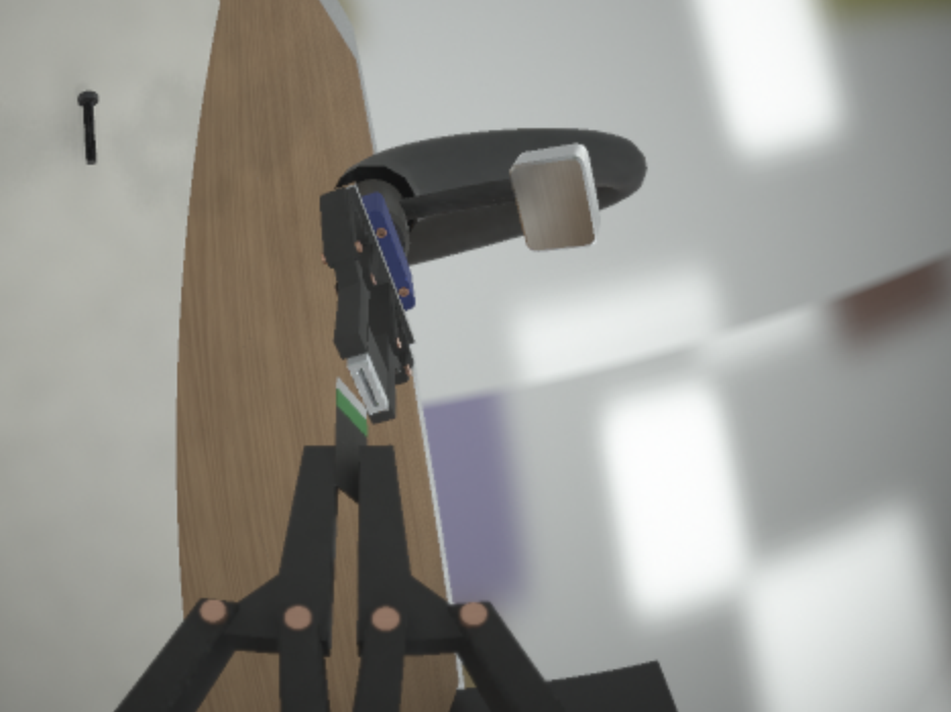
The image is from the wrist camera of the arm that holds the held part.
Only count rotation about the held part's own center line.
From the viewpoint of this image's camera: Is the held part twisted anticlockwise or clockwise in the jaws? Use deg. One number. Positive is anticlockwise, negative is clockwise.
29.2
